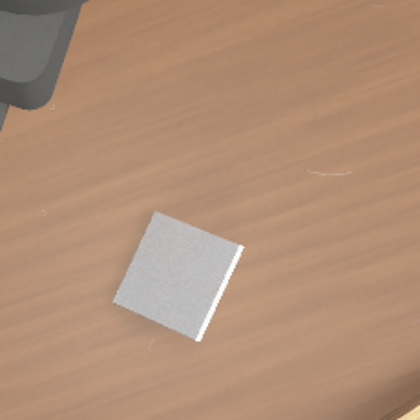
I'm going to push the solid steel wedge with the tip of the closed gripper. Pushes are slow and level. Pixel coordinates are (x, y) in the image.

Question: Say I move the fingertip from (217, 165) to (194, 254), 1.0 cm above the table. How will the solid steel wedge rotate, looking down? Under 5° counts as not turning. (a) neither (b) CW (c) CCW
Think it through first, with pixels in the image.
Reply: In the image, it goes mostly down.
The center of mass is at (187, 280).
The push's line passes through the center of mass.
Pushing down, through the center of mass, slides it with almost no turn.
Answer: a
